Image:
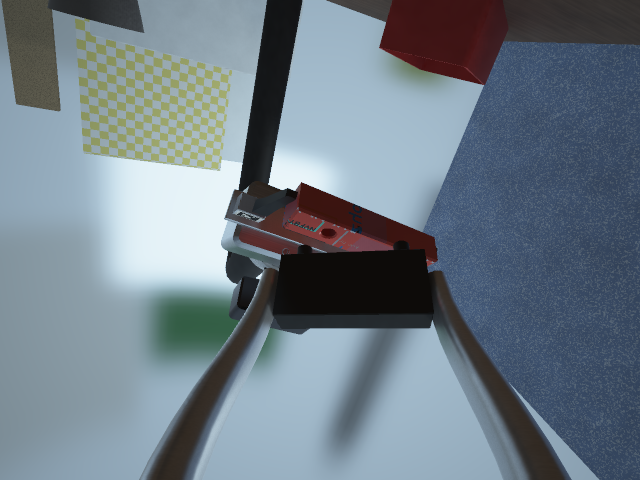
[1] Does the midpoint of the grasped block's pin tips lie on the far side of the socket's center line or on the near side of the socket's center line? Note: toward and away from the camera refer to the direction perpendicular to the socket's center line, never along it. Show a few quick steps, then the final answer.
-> Leading end at (352, 246), socket at (364, 246)
Gap along the axis ≈ 11.8 mm
Pushed straight in, it lands at (352, 224)
Its miss has a component of 22.2 px to the near side
Scale that way ≈ 1.18 px/mm
Offset = 22.2 / 1.18 = 18.8 mm
So: Near side

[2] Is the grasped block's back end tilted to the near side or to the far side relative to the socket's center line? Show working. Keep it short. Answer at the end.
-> If it were straight, the grasped block would be seen about 57° from end-on
It's seen about 54° from end-on
Its back end leans 57 - 54 = 3° to the near side, so its leading end points to the far side
So: Near side

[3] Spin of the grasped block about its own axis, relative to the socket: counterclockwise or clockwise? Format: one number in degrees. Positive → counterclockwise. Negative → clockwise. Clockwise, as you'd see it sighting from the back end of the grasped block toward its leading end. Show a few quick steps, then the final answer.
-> Across its leading end, its midline runs from (298, 248) to (408, 243)
Matched to the socket, that would run from (302, 227) to (395, 262)
So it's rolled about 38° counterclockwise
So: +38

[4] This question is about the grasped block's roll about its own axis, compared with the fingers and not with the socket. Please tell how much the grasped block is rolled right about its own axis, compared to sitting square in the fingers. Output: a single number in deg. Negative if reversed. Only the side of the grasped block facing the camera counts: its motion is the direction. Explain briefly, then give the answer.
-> Across its leading end, its midline runs from (298, 248) to (408, 243)
Square in the fingers, that would run from (297, 245) to (408, 246)
So it's rolled about 5° left
So: -5

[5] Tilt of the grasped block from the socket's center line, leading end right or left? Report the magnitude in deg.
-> 0°

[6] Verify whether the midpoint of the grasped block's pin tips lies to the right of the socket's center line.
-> No

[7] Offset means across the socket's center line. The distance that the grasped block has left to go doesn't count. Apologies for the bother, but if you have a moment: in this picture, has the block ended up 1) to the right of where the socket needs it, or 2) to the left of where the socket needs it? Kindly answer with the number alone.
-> 2

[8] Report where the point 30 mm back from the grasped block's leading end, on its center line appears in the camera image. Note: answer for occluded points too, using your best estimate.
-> (351, 308)

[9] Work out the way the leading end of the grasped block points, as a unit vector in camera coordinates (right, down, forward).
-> [0.06, -0.80, 0.59]
